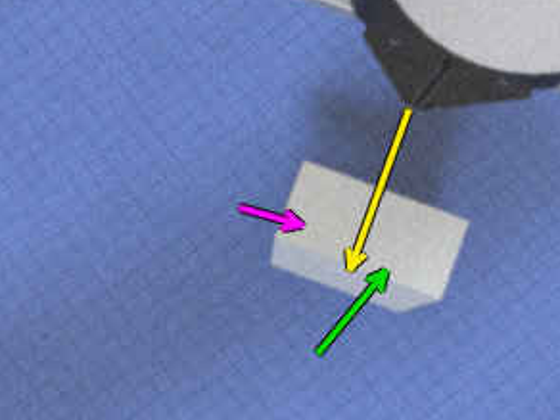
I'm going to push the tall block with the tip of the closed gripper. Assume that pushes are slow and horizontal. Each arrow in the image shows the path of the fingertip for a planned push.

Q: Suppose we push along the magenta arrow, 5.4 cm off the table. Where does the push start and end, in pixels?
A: From [241, 207] to [300, 224]

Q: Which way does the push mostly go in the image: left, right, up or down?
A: right

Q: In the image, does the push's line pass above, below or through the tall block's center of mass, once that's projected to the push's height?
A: Through it

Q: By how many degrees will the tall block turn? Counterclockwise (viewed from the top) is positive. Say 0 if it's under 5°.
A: 0
